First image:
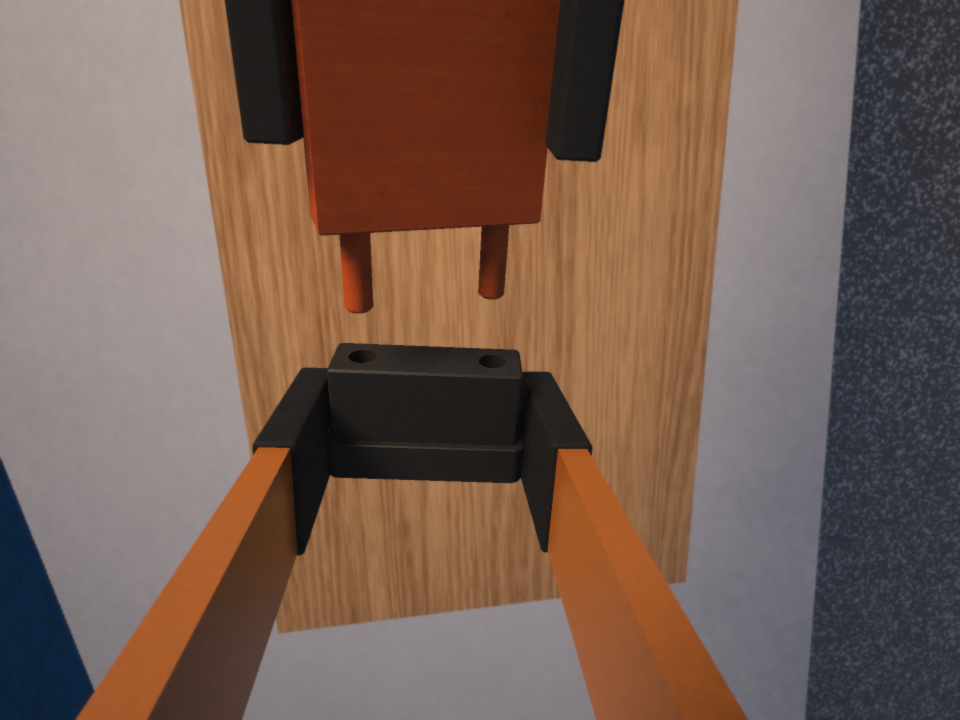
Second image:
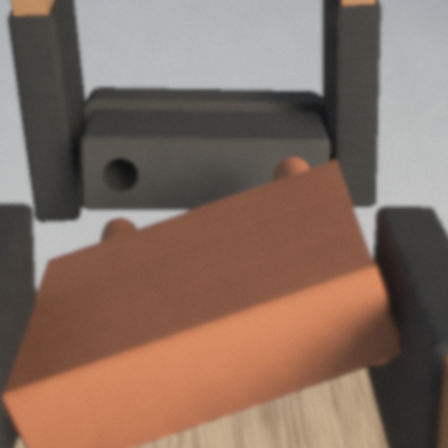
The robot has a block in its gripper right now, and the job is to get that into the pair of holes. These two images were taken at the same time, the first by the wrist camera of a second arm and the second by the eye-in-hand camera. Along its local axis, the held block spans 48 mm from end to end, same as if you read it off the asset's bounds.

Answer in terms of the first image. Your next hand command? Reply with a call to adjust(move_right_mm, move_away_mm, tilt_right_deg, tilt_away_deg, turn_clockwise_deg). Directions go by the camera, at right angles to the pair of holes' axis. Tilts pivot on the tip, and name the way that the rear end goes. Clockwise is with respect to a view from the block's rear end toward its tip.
adjust(0.0, 0.0, 0, 0, 21)

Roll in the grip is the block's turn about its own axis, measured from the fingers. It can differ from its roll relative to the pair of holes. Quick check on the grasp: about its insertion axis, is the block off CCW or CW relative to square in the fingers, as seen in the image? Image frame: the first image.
CCW

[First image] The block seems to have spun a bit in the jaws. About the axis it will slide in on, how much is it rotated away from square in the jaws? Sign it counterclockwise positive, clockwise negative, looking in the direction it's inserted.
21°
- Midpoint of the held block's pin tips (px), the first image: [427, 302]
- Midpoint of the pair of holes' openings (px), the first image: [427, 358]
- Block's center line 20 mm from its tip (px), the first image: [428, 188]
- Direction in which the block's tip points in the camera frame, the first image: [-0.05, 0.88, 0.48]
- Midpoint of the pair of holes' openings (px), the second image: [206, 175]
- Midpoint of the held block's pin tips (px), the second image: [206, 203]
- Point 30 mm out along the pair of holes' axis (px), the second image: [206, 256]
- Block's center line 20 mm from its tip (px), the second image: [206, 261]
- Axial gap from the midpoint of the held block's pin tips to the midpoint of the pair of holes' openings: 11.6 mm
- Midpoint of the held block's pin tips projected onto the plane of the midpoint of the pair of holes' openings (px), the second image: [206, 175]
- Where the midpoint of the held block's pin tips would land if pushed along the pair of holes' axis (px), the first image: [427, 358]
